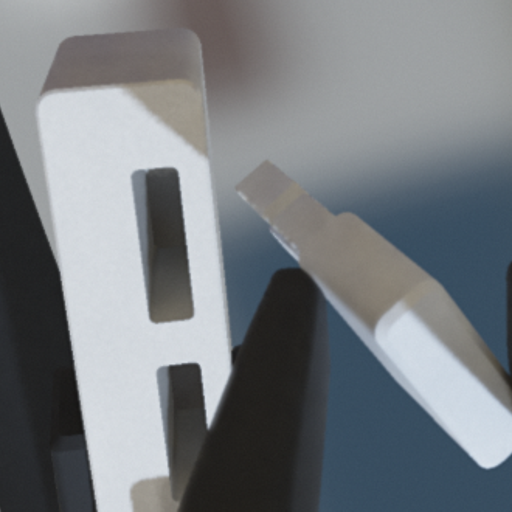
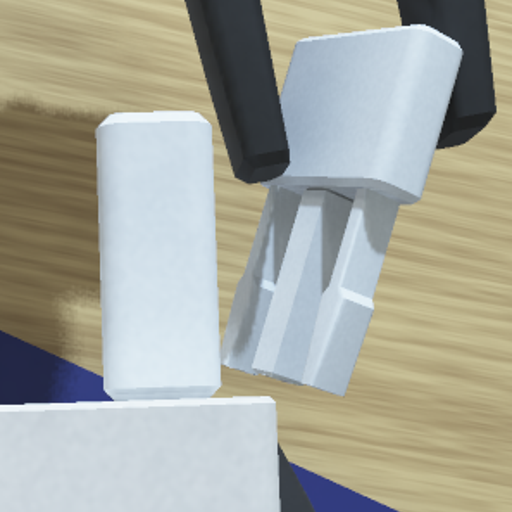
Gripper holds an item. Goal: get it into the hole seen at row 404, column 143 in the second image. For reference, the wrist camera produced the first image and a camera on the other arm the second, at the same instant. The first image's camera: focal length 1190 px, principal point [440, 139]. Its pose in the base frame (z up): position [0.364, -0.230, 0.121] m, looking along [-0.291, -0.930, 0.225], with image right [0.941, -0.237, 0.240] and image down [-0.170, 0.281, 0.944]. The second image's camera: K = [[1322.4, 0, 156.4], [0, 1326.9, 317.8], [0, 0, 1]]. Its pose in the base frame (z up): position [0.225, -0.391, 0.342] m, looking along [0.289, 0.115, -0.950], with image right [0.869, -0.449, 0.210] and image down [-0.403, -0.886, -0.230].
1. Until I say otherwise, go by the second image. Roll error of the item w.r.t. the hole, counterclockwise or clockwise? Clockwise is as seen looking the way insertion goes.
Counterclockwise
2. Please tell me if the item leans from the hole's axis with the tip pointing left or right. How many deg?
Left, 19 deg
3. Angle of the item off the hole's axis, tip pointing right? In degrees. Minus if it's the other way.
-19
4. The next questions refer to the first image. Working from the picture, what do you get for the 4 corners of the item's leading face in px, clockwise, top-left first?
[233, 187], [267, 158], [347, 257], [316, 285]
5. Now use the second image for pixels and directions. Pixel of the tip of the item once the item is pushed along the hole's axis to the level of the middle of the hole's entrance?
[279, 400]
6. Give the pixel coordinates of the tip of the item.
[278, 379]
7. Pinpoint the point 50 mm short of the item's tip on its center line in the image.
[376, 42]
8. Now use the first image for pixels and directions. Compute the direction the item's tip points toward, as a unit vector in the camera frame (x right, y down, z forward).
[-0.50, -0.30, 0.81]
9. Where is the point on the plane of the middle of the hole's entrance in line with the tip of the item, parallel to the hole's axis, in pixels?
[290, 215]
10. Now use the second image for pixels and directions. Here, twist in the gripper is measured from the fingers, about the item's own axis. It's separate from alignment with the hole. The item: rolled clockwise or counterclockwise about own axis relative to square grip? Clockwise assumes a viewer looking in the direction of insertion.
Counterclockwise
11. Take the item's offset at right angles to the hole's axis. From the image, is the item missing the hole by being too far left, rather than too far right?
No
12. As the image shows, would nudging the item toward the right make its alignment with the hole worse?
Yes
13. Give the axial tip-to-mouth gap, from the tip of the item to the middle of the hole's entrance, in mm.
2.9 mm
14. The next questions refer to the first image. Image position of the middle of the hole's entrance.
[163, 246]
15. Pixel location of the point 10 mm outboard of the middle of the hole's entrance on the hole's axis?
[162, 276]
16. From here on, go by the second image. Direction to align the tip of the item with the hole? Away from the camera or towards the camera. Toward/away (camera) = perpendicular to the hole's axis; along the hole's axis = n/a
Towards
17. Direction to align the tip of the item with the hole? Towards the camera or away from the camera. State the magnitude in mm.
Towards, 4.2 mm
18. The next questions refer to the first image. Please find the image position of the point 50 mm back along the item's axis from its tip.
[464, 381]
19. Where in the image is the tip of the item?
[292, 223]
